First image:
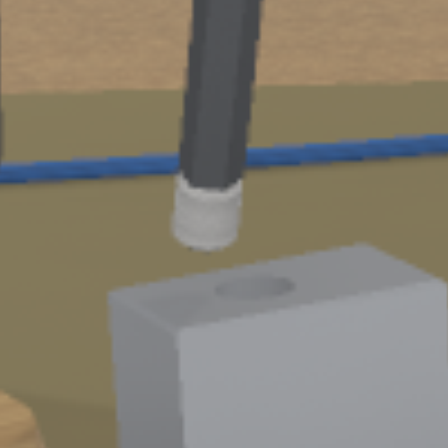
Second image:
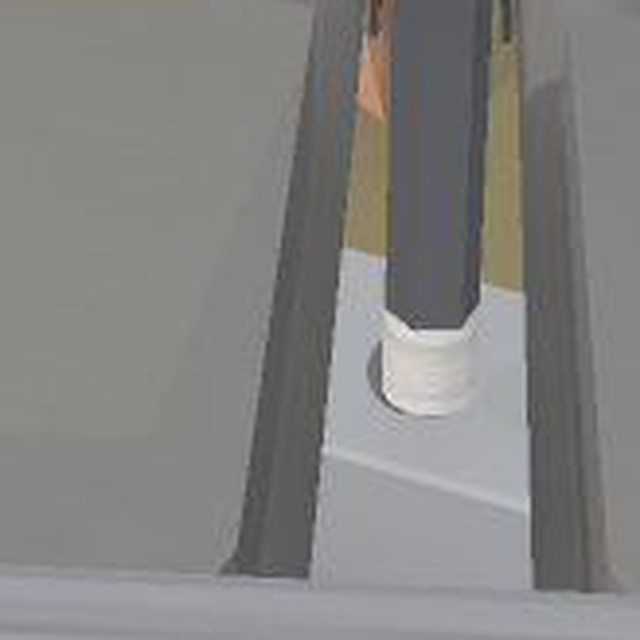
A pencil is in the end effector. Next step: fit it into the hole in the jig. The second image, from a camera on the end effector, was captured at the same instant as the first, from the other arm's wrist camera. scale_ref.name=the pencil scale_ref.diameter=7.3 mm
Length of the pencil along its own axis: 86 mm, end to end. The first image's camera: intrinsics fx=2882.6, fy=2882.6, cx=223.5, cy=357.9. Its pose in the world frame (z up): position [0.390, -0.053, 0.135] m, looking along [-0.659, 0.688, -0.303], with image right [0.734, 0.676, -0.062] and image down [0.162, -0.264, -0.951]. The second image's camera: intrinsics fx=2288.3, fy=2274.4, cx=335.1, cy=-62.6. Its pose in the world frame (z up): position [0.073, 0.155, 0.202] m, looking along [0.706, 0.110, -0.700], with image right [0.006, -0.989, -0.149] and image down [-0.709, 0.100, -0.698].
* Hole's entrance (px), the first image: (254, 287)
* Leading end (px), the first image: (204, 238)
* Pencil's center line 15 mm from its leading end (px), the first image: (215, 125)
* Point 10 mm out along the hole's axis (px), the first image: (249, 200)
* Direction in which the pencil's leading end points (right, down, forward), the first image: [-0.09, 0.79, 0.60]
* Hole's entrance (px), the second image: (421, 367)
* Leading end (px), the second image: (428, 397)
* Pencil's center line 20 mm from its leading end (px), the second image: (436, 179)
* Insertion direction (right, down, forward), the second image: [0.15, 0.70, 0.70]
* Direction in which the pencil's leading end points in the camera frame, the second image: [-0.01, 0.90, 0.43]
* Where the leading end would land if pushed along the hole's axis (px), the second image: (436, 432)
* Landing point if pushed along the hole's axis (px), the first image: (207, 281)
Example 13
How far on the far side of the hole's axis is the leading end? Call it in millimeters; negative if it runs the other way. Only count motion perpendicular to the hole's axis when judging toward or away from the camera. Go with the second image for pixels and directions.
-6
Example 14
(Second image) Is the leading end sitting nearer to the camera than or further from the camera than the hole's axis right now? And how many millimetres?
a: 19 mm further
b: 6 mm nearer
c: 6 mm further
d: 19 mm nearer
b
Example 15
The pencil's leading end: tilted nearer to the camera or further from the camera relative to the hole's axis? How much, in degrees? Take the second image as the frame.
18° nearer
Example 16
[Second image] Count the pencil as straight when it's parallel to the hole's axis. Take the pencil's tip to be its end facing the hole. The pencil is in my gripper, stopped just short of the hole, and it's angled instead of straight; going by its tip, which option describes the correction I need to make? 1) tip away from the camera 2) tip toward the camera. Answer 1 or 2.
1
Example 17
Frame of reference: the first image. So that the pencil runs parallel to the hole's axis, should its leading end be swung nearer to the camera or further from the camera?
Nearer
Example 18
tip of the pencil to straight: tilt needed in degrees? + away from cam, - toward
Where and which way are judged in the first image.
-20°
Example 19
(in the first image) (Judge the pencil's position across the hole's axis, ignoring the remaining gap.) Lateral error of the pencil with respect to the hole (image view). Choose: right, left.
Left
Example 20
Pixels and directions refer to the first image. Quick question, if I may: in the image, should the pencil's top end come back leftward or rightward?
It should come back 8° leftward.
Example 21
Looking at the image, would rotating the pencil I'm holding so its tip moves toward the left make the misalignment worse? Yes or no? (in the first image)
Yes
